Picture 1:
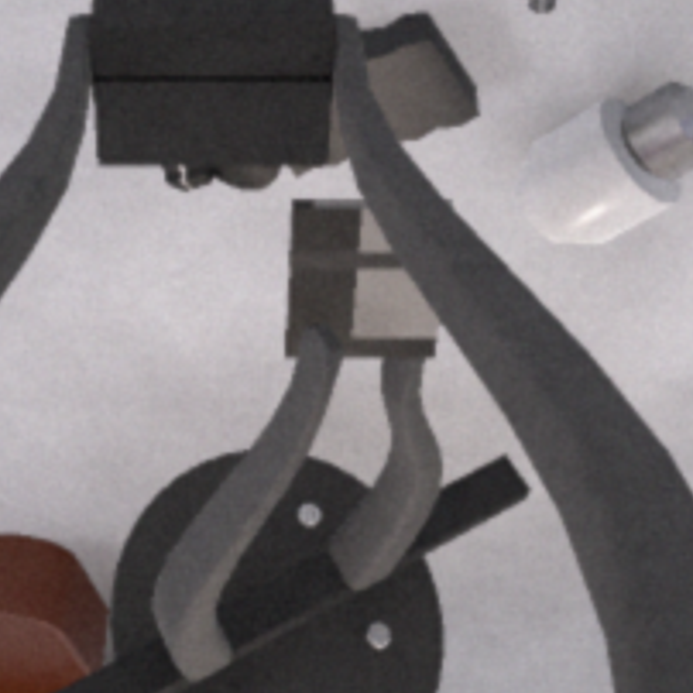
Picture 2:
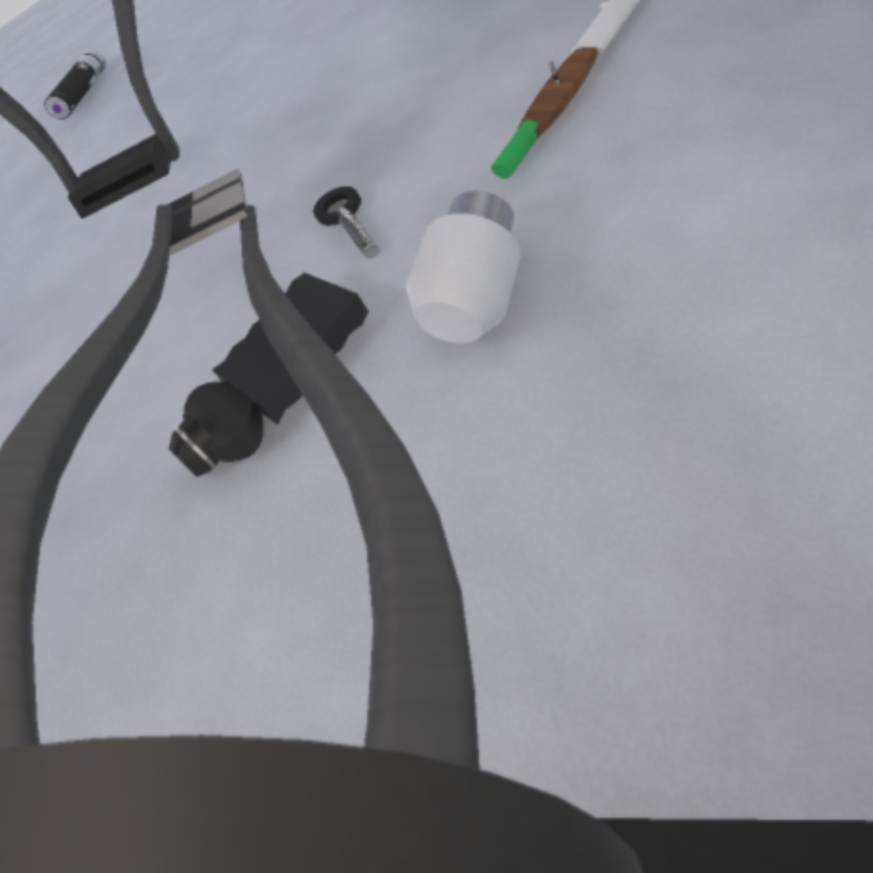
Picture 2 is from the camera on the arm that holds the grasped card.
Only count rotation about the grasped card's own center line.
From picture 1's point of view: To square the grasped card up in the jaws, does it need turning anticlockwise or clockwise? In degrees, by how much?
Anticlockwise, 29°
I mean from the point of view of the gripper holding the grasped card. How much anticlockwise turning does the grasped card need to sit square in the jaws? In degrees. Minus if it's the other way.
-29
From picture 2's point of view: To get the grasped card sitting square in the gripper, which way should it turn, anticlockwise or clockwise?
Clockwise
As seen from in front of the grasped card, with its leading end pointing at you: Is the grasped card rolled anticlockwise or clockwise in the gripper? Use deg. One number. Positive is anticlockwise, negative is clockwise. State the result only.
-29
